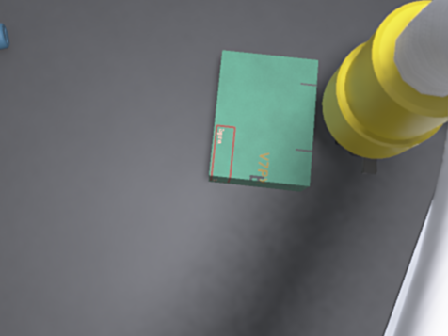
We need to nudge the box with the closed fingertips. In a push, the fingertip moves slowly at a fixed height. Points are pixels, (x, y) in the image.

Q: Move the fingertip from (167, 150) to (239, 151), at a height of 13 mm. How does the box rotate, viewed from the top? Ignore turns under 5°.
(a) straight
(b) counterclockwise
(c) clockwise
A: b
